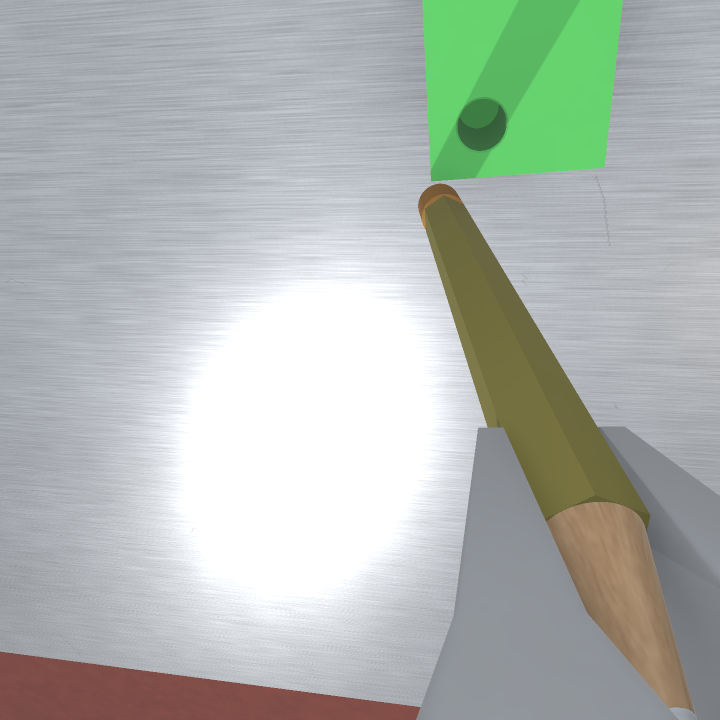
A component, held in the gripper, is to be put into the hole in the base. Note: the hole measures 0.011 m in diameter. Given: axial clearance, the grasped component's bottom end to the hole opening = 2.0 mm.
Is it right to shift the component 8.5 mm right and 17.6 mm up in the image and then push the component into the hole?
Not yet. Swing the component's tail end 8.4° left, pivoting on its leading end. Then make that move, and guide it straight in.

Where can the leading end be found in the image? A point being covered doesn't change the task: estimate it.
(438, 203)

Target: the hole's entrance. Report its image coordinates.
(481, 125)

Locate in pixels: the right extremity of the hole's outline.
(506, 126)

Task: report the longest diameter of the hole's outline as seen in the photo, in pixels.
53 px

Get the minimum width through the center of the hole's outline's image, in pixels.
48 px

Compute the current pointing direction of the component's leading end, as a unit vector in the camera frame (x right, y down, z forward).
[0.01, -0.51, 0.86]

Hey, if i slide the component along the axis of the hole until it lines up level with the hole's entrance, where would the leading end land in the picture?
(438, 201)
